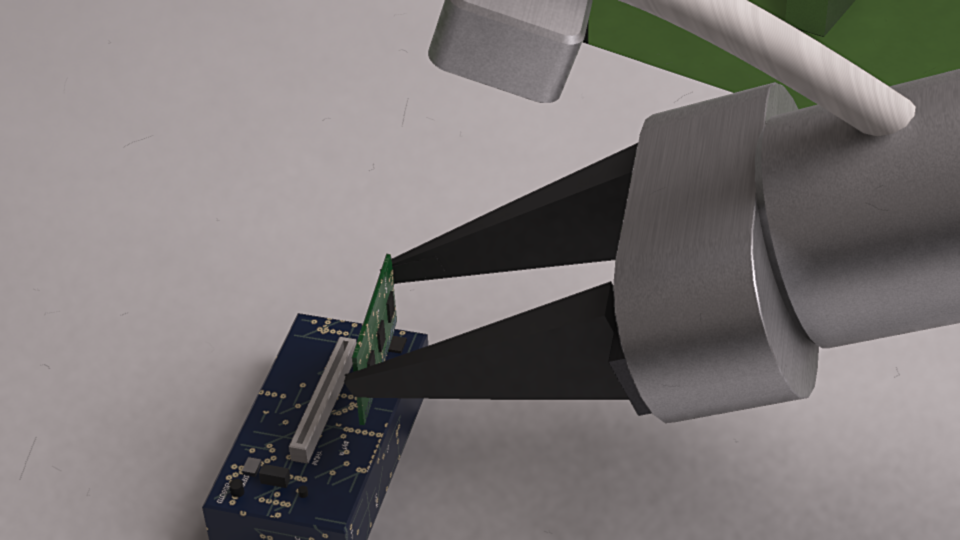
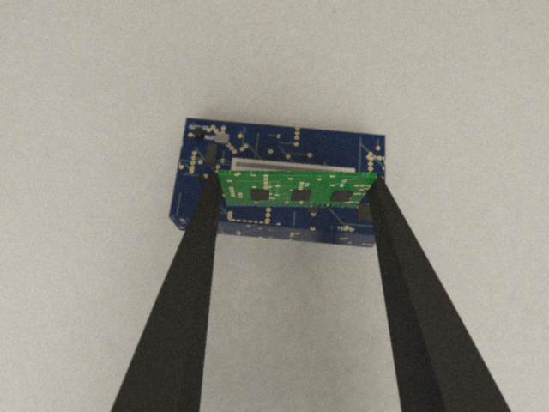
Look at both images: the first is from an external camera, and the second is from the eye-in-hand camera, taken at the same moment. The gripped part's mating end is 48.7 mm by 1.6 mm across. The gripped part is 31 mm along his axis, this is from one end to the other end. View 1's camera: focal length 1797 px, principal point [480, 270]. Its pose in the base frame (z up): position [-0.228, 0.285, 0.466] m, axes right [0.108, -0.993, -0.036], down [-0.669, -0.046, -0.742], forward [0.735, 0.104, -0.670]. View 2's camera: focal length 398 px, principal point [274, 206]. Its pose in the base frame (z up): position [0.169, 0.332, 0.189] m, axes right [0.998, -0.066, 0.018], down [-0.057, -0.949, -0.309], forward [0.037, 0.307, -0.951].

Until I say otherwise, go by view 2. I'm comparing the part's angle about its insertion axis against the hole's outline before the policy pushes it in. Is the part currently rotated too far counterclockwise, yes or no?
Yes.

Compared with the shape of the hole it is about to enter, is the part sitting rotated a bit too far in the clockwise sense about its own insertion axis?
No

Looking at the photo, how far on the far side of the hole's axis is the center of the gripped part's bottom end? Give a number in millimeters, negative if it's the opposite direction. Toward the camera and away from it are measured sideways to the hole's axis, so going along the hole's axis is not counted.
-20.7

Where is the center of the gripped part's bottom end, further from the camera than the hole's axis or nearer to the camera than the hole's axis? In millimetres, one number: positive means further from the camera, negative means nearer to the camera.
-20.7

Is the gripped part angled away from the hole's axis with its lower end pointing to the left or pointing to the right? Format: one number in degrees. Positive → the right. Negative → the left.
0
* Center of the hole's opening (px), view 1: [323, 390]
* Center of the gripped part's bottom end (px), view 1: [379, 371]
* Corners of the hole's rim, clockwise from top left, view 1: [343, 340], [349, 341], [302, 444], [296, 442]
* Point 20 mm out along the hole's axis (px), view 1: [317, 348]
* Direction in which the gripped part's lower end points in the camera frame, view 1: [0.04, 0.74, 0.67]
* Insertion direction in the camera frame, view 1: [0.04, 0.74, 0.67]
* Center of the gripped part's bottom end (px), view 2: [291, 204]
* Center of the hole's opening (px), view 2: [293, 168]
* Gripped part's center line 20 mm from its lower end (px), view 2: [295, 186]
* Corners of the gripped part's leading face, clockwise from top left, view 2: [228, 201], [354, 203], [354, 207], [228, 205]
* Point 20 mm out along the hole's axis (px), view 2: [296, 148]
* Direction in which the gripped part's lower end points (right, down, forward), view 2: [-0.02, 0.31, 0.95]
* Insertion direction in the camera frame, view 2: [-0.02, 0.31, 0.95]
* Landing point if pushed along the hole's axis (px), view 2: [289, 215]
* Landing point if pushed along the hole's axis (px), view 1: [382, 400]
